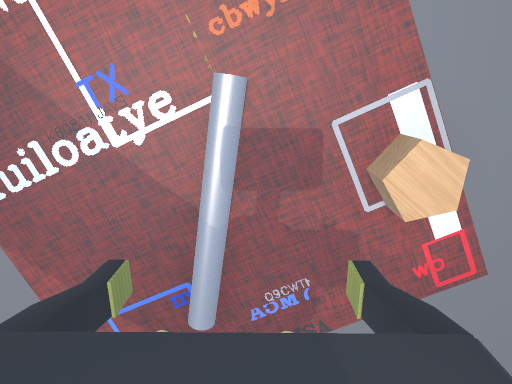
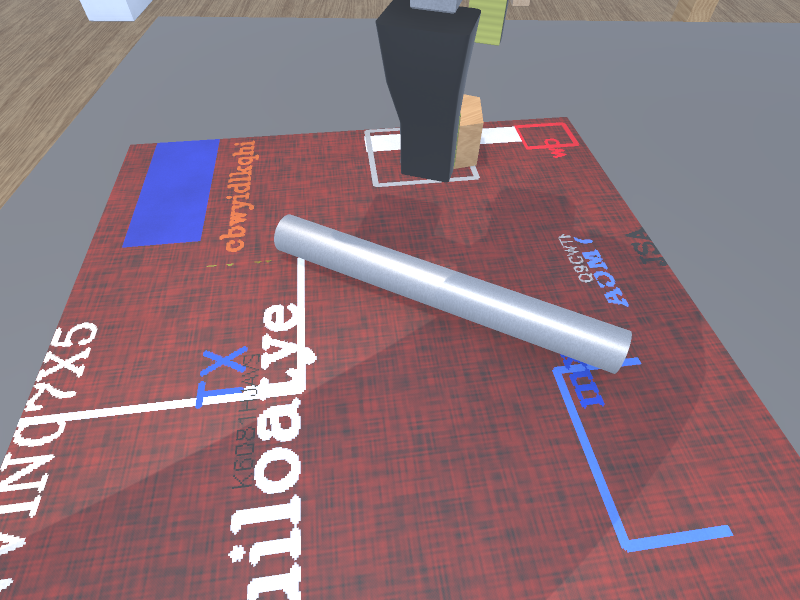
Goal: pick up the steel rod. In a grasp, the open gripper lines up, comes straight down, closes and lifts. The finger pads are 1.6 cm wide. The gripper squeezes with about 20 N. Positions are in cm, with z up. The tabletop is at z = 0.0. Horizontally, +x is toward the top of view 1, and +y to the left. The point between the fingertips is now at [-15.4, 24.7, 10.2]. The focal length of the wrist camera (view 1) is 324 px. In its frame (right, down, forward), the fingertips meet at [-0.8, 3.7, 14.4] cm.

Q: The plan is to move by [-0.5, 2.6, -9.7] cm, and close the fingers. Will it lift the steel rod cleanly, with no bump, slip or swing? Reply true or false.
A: true

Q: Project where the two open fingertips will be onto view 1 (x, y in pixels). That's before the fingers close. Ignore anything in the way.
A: [147, 211] and [277, 211]

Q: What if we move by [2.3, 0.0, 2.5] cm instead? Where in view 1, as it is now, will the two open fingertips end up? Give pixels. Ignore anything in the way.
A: [96, 255] and [371, 255]

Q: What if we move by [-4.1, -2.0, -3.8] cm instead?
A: [196, 302] and [358, 303]

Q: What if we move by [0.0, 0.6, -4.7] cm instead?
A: [152, 232] and [316, 233]

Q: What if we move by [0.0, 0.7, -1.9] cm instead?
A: [132, 255] and [323, 256]

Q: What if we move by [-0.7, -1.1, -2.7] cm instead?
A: [172, 261] and [353, 262]

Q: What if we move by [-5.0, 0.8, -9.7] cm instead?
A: [176, 266] and [299, 267]
